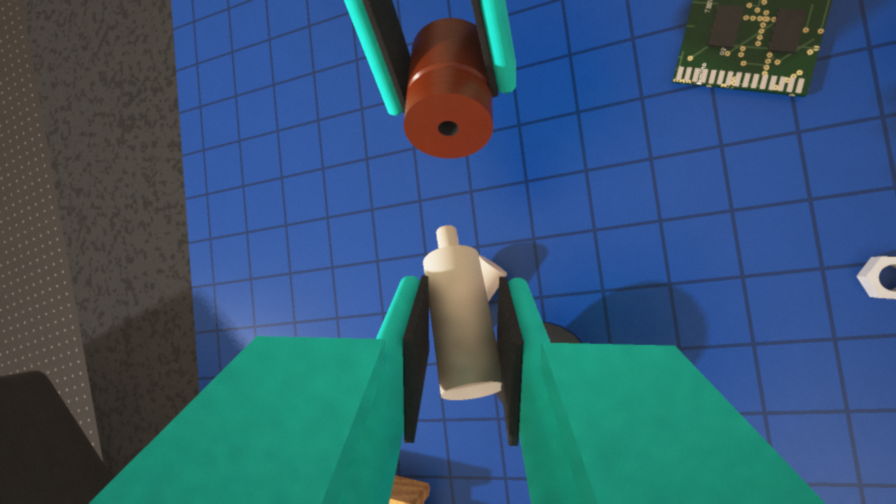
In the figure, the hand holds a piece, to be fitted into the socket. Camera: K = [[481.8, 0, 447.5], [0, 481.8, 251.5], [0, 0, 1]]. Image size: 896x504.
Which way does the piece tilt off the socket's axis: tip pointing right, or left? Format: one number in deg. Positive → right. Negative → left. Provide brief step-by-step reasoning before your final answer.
Tip at (446,230)
20 mm back along its center line: (463,333)
If it were straight, that would be at (442,333)
The difference has a component of 21.1 px right
At about 6.14 px/mm, that's 21.1 / 6.14 = 3.4 mm
Its tail end leans asin(3.4 / 20) = 10° that way, so its tip points left
Final answer: -10
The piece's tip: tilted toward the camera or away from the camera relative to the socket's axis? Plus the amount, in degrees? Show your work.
If it were straight, the piece would be seen about 57° from end-on
It's seen about 58° from end-on
Its tail end leans 58 - 57 = 1° away from the camera, so its tip points toward the camera
Final answer: Toward, 1 degree
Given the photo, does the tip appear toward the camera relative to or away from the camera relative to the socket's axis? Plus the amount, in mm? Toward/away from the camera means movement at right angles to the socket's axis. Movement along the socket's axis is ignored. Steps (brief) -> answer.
Tip at (446,230), socket at (448,128)
Gap along the axis ≈ 21.9 mm
Pushed straight in, it lands at (449,141)
Its miss has a component of 13.2 px away from the camera
Scale that way ≈ 3.52 px/mm
Offset = 13.2 / 3.52 = 3.8 mm
Final answer: Away, 3.8 mm
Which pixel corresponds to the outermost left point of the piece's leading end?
(436,231)
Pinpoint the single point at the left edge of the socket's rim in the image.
(438,128)
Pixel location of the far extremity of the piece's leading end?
(446,235)
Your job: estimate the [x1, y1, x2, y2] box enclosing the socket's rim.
[438, 121, 458, 135]
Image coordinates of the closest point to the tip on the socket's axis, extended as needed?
(444,219)
